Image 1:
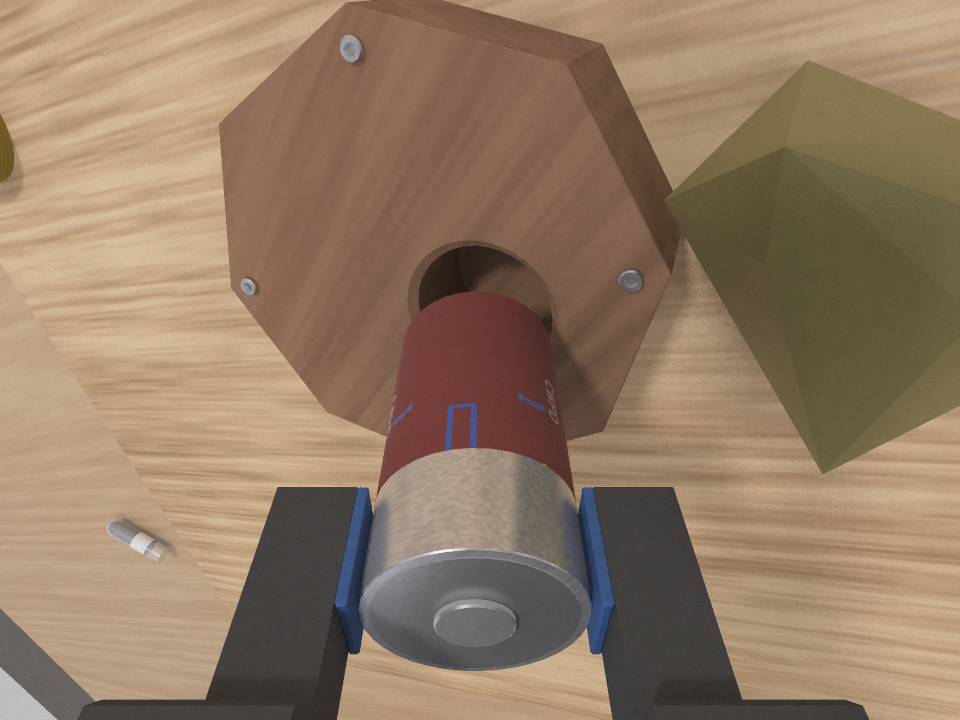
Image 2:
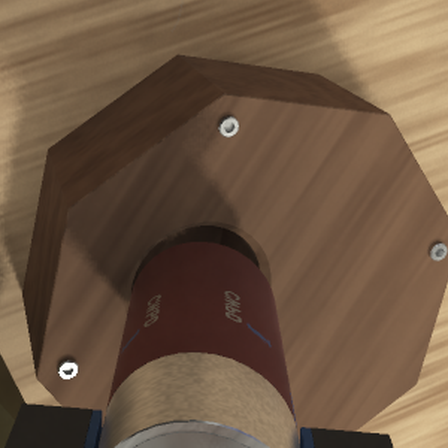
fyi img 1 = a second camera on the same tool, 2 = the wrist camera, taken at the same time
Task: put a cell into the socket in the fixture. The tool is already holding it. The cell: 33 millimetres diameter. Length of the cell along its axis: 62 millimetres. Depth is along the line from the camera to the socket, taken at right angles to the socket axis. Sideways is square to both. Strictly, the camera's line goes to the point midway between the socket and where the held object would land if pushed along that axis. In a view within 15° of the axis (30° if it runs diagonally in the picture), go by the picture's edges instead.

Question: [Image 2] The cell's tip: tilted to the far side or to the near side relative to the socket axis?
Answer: Far side

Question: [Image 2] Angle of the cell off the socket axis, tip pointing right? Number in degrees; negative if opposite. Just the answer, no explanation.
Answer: +15

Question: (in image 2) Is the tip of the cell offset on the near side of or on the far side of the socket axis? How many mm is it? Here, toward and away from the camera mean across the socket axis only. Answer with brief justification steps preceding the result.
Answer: Image 2: tip at [202, 309], socket at [199, 292]
Image 1: tip at [476, 354], socket at [480, 316]
Let g be the gap along the axis, d the offset away from image 2's camera, and s the offset to the right in image 2
s ≈ -1.4 mm
In image 2 it looks 3.4 mm out along the axis: 0.61 g + 0.79 d = 3.4
In image 1 it looks 7.1 mm out along the axis: 0.57 g - 0.43 d + 0.7 s = 7.1
Solving: g = 11.0 mm, d = -4.2 mm
So: 4.2 mm to the near side
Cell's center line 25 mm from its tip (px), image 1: [476, 435]
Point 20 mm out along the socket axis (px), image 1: [447, 361]
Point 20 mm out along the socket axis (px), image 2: [229, 343]
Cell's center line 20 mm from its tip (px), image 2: [201, 360]
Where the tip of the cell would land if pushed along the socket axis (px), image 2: [187, 282]
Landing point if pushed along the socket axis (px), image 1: [492, 330]
